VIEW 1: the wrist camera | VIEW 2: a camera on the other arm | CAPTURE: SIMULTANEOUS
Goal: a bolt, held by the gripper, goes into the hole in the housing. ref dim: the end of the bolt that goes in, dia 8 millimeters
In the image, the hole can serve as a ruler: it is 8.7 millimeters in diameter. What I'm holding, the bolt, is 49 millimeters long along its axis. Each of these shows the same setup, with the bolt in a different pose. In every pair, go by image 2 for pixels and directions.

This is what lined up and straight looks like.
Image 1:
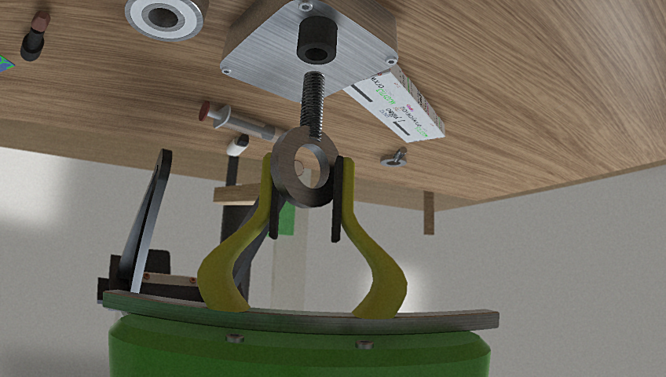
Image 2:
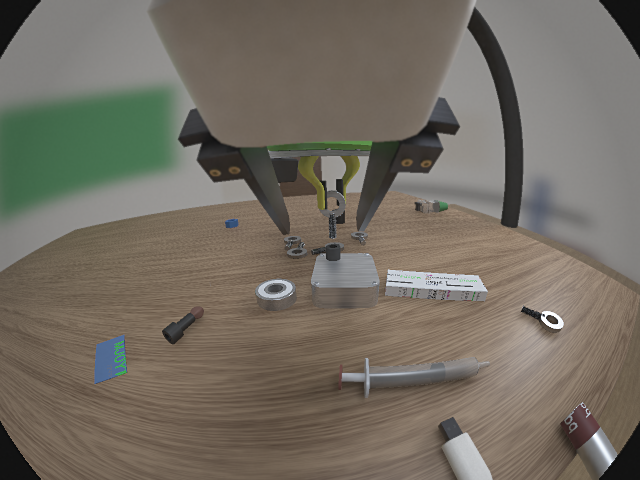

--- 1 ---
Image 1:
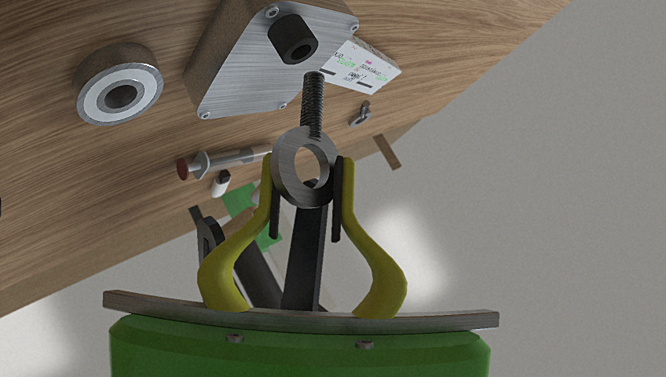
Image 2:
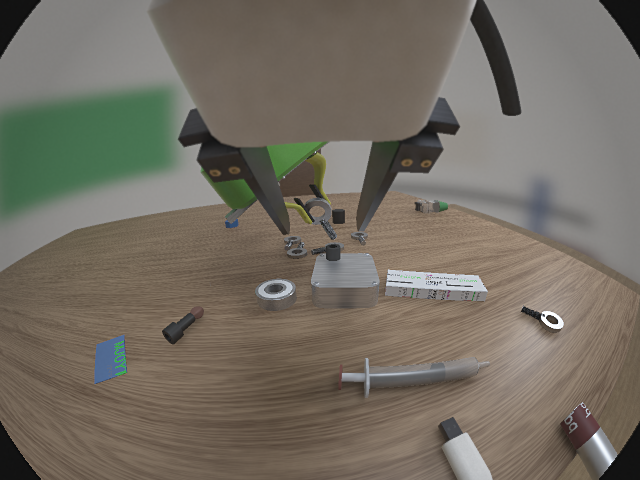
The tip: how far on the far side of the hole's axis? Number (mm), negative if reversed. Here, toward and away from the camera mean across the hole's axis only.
-2
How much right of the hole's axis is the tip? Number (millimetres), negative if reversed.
1
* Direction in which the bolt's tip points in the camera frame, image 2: [0.49, 0.69, 0.54]

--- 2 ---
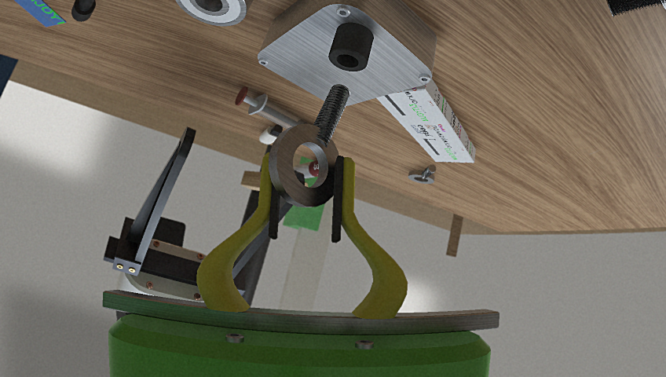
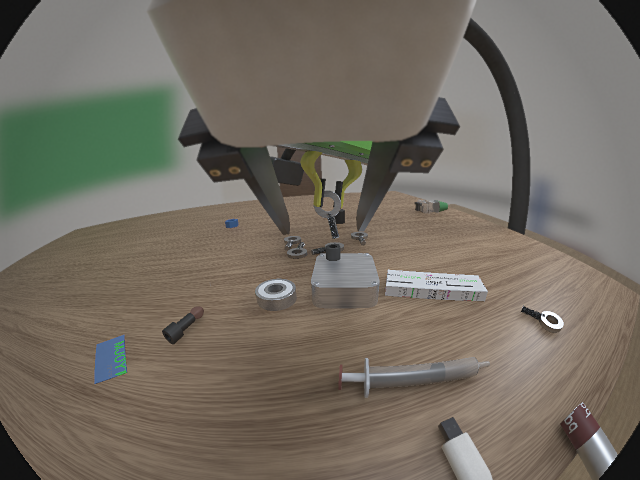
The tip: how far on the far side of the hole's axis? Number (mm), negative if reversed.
-4
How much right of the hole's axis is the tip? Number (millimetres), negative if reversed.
3
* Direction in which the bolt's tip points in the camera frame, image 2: [0.25, 0.94, 0.21]

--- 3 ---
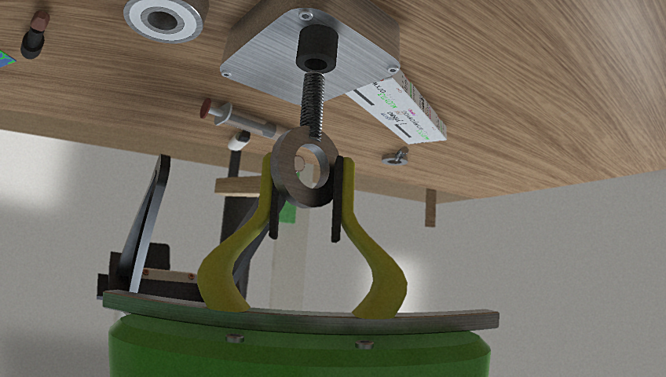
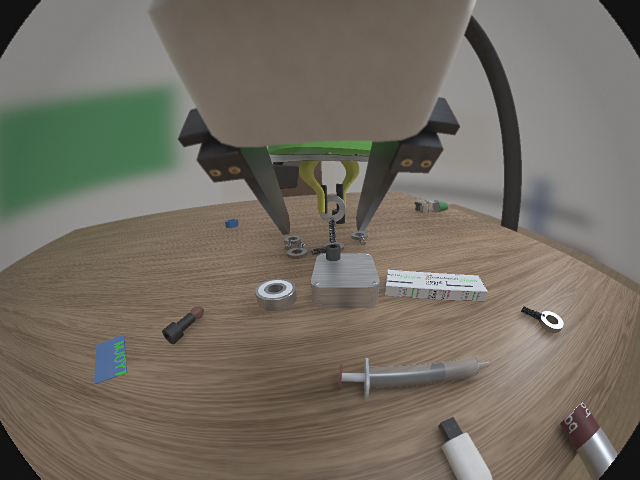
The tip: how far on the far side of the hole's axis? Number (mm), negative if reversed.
0
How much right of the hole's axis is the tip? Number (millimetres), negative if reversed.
0
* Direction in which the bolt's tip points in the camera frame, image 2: [0.04, 0.96, 0.29]
